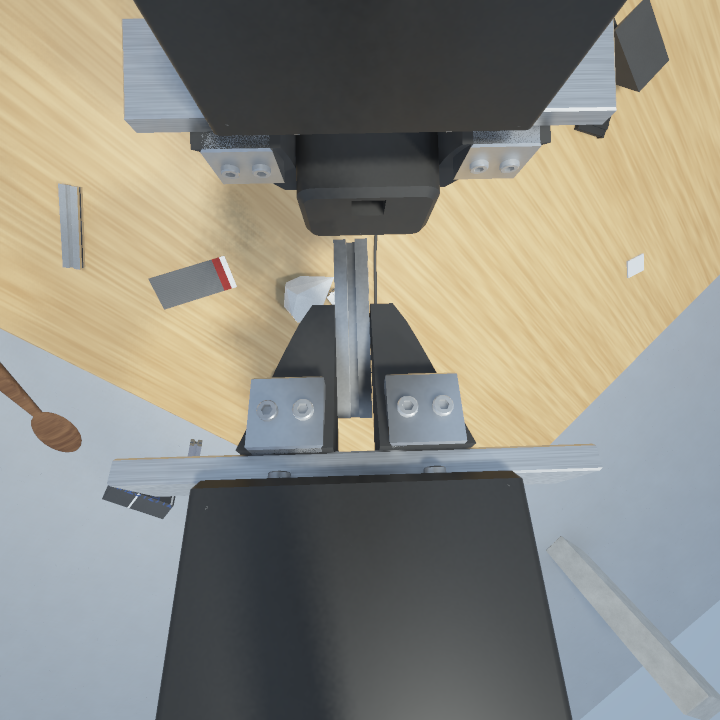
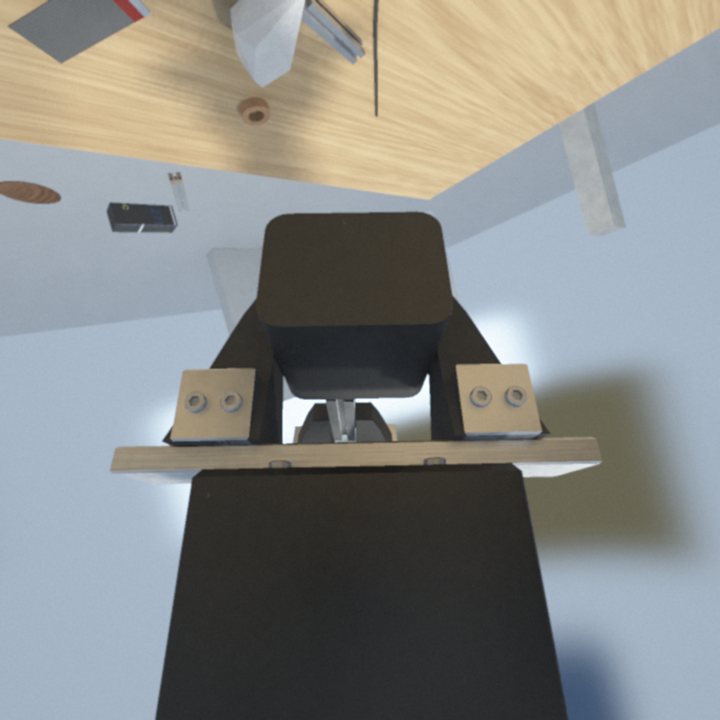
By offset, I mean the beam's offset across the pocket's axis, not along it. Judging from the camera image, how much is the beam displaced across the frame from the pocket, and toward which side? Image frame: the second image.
5.6 mm toward the left
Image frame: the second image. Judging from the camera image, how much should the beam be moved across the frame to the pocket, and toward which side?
5.6 mm toward the right
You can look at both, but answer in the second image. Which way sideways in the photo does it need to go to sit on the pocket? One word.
right
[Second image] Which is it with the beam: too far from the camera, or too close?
Too far from the camera, 0.7 mm.
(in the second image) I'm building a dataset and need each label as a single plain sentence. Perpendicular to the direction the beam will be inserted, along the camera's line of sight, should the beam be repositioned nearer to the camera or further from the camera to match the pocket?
It should be repositioned nearer to the camera.
